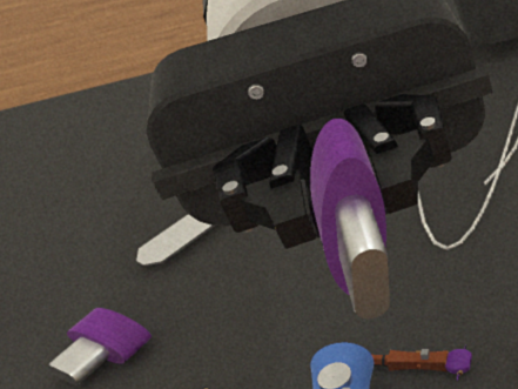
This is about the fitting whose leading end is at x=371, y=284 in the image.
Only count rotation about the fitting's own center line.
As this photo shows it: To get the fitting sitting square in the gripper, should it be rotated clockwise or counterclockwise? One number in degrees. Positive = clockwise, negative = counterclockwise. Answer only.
-12.3
